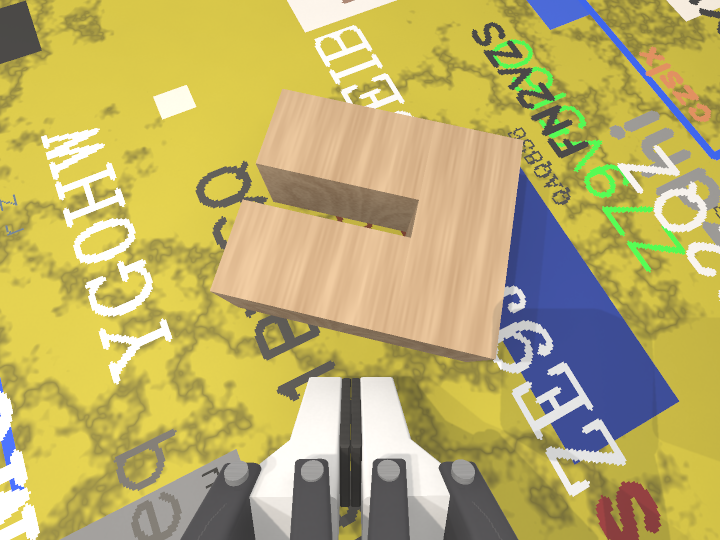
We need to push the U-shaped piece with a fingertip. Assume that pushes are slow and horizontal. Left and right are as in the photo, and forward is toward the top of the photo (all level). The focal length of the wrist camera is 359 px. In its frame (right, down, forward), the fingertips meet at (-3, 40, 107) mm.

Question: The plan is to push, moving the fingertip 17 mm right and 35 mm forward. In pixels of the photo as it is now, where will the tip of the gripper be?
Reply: (403, 290)

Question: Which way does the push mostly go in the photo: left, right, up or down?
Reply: up

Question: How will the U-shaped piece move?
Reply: It slides, and turns counterclockwise by about 15° (seen from above).
